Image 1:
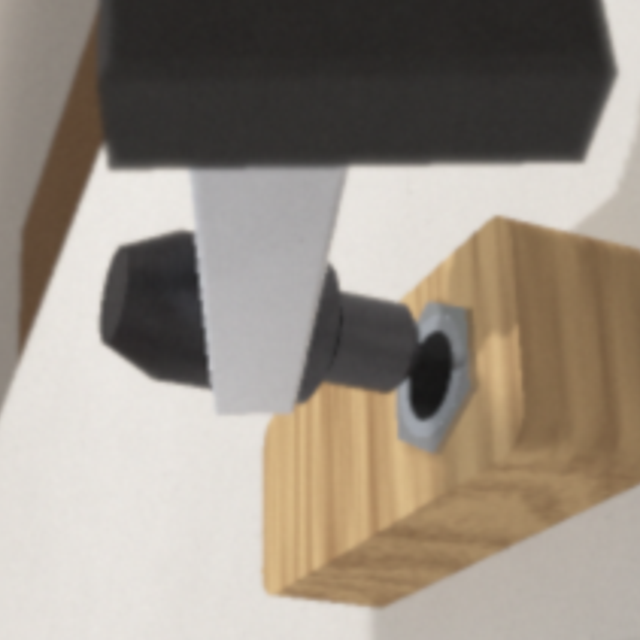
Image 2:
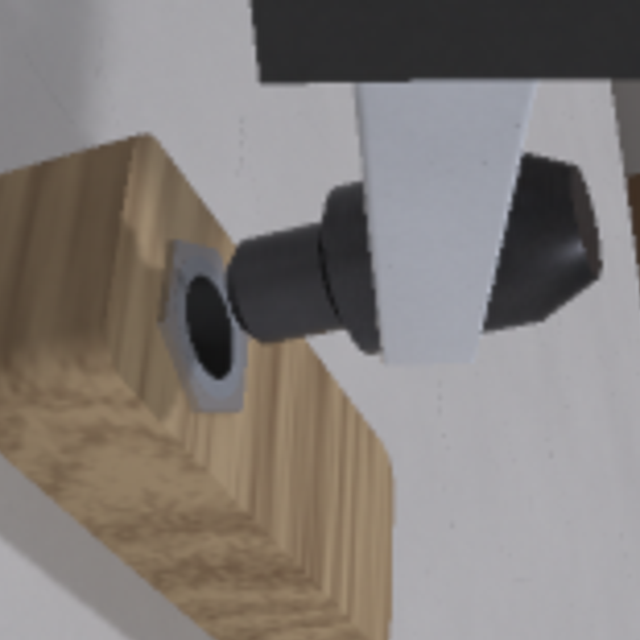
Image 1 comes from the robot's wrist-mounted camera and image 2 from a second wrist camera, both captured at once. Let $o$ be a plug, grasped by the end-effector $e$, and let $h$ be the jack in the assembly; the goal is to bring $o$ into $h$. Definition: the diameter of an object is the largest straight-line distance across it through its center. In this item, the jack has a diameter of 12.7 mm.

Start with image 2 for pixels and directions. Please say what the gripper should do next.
Move the plug 3 mm toward the bottom of the picture and 4 mm away from the viewer. Then guide it straight in.

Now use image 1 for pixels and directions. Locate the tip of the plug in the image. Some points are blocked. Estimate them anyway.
x=404, y=350

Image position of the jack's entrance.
x=430, y=375

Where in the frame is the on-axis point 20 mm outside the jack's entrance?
x=297, y=351

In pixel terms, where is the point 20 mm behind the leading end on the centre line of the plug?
x=266, y=324

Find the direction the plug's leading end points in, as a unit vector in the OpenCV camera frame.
[0.93, 0.15, 0.33]

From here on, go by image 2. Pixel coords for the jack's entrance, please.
x=210, y=327

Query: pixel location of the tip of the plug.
x=242, y=295

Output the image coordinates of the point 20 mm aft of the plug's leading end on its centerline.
x=406, y=259

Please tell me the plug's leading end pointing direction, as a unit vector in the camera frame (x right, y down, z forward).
[-0.94, 0.17, 0.30]

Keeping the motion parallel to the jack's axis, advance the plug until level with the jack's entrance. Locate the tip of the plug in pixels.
x=190, y=306

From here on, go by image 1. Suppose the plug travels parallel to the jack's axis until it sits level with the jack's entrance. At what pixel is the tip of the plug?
x=448, y=359

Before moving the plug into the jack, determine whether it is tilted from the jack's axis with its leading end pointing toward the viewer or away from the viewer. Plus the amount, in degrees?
0°
